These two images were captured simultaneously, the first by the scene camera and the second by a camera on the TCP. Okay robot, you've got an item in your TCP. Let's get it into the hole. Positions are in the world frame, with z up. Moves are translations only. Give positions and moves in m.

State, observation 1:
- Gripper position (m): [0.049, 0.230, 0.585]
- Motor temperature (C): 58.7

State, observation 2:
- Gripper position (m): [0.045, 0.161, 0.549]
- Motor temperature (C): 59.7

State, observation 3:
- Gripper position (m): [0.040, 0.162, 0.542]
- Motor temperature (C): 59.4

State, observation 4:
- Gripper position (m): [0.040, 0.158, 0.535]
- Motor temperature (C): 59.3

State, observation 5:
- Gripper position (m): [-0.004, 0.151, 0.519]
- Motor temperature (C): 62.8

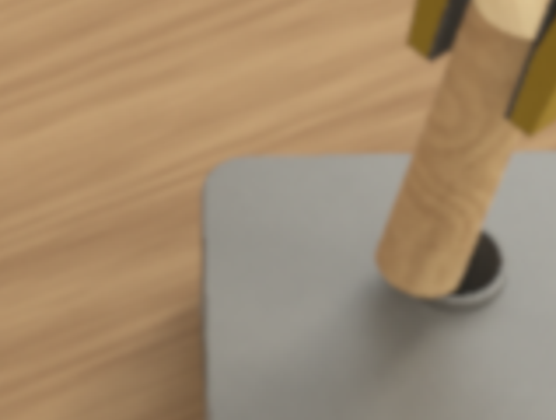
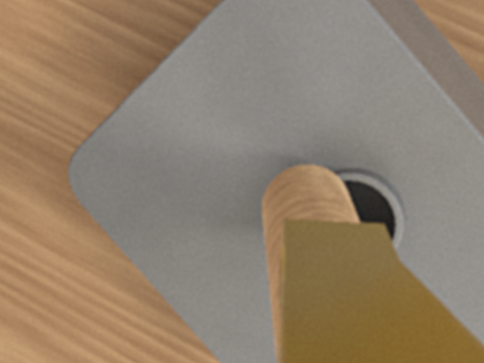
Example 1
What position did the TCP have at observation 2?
[0.045, 0.161, 0.549]
